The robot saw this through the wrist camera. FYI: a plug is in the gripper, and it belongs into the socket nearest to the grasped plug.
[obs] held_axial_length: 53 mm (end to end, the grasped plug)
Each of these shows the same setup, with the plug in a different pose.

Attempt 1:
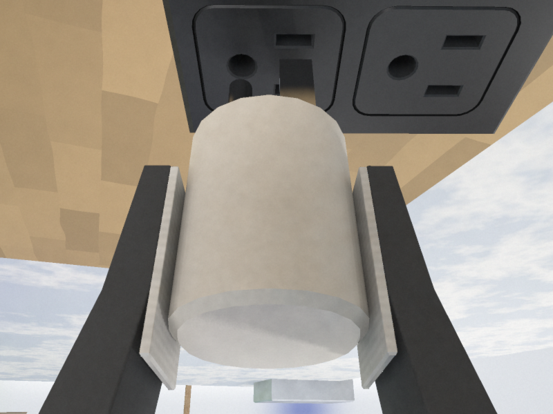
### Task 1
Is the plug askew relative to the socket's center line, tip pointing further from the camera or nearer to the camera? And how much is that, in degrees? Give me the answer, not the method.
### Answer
0°
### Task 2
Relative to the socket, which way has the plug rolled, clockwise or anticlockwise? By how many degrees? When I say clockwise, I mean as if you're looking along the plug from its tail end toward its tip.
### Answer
0°
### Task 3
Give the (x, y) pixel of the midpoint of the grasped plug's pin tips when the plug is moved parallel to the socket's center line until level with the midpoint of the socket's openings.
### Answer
x=269, y=67

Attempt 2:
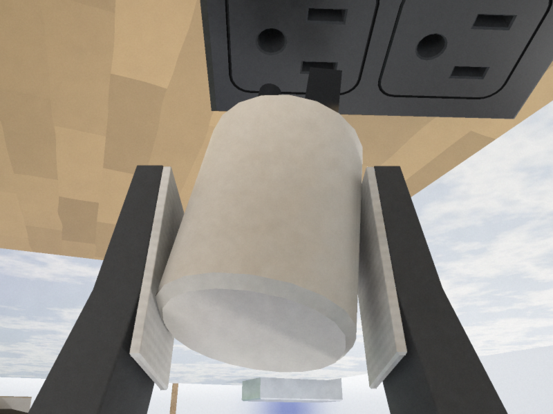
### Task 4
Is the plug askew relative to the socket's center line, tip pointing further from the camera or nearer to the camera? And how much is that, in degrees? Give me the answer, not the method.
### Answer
4° further
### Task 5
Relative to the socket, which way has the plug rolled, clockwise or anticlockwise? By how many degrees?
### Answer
2° anticlockwise
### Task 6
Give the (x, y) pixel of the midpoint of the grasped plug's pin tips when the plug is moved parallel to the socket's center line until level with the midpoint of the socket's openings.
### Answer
x=296, y=62

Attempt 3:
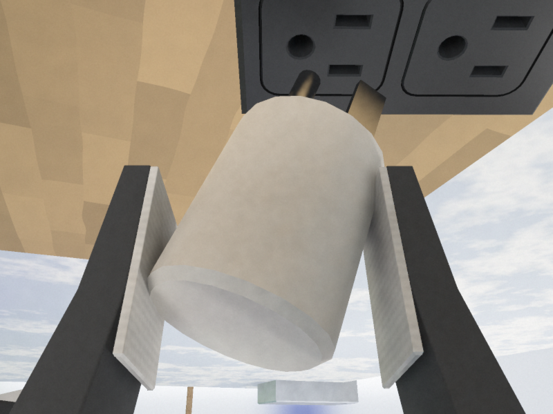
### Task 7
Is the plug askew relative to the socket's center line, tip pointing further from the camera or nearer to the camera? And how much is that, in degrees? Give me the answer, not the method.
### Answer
5° further
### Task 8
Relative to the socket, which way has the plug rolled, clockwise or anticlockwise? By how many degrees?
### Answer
27° clockwise
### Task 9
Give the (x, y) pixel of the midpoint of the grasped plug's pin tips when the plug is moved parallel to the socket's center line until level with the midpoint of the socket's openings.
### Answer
x=327, y=47

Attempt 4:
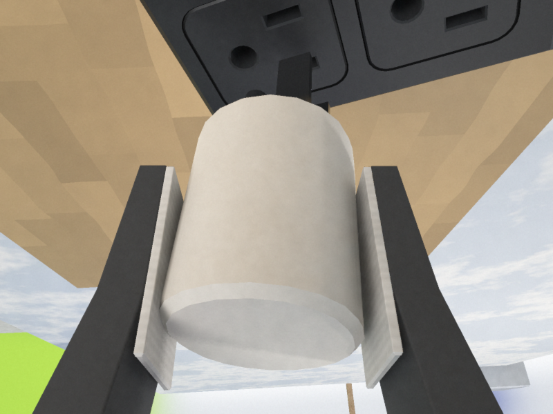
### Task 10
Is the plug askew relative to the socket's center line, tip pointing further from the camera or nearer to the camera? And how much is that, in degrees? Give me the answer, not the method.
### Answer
2° further
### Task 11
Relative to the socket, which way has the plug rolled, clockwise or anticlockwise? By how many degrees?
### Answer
2° anticlockwise
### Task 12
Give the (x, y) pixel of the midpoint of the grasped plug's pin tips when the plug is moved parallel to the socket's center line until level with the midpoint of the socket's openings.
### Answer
x=281, y=63

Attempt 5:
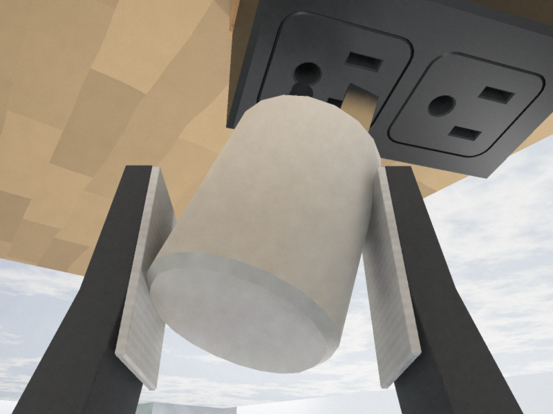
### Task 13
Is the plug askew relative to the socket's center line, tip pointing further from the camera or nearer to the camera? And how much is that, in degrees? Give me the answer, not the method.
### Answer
8° further
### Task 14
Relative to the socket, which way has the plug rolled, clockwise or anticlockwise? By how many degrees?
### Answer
2° clockwise
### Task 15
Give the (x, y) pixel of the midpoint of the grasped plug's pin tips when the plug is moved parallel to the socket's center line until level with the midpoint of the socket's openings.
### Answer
x=323, y=73

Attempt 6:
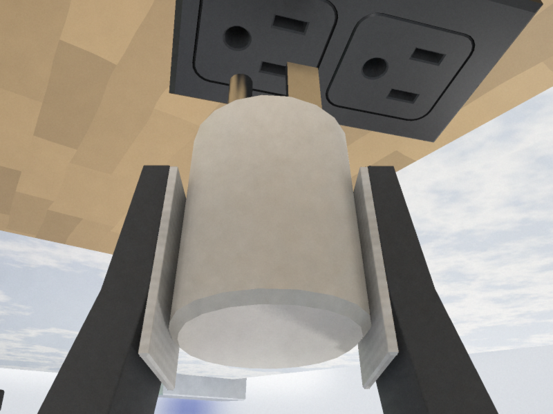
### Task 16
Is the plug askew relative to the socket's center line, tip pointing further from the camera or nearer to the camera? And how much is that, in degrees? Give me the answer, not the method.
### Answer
0°
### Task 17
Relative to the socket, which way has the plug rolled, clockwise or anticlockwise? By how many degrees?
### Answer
1° anticlockwise
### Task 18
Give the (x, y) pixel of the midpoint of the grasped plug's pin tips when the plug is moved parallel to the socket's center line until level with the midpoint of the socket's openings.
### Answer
x=269, y=35
